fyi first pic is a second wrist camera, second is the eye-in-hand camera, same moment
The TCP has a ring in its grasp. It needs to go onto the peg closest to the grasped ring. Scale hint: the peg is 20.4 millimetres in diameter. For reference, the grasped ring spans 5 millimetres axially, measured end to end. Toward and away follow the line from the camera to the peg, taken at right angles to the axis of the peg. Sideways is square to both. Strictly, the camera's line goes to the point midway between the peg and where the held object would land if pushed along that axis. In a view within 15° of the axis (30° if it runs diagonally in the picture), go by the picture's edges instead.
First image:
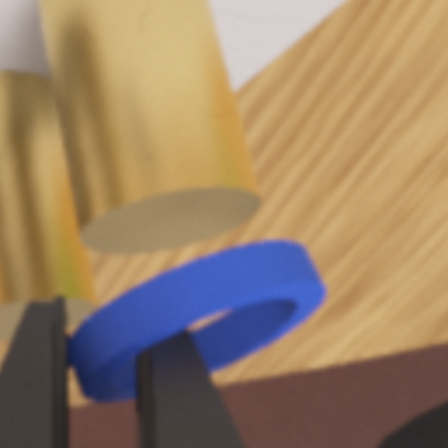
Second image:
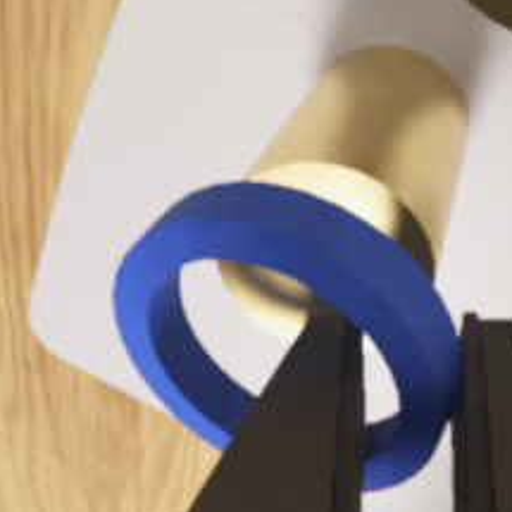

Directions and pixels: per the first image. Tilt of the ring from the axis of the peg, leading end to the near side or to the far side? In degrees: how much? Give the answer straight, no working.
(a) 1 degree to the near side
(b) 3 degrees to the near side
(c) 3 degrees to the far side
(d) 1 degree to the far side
c
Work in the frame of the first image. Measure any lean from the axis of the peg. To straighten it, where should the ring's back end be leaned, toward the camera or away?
It should be leaned away from the camera.
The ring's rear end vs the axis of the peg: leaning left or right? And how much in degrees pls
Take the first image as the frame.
11 degrees right
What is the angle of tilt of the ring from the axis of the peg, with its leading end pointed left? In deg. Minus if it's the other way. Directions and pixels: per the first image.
11
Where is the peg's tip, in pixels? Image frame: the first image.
(171, 223)
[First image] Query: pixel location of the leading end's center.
(187, 304)
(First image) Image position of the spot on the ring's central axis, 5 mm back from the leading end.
(205, 345)
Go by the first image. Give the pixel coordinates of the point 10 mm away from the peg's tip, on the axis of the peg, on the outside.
(189, 309)
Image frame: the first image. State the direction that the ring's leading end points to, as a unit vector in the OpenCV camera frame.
[-0.35, -0.75, 0.55]
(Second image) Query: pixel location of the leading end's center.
(295, 331)
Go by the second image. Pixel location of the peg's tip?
(321, 265)
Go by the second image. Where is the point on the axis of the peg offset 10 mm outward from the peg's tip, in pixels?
(291, 335)
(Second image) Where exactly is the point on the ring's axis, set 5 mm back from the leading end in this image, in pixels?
(266, 373)
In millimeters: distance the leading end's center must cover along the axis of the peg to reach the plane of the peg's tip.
9.4 mm
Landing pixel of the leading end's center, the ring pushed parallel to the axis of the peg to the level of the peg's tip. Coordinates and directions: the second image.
(323, 265)
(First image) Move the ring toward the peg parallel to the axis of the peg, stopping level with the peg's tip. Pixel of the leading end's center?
(169, 223)
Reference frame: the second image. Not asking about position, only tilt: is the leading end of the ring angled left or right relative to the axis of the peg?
Right
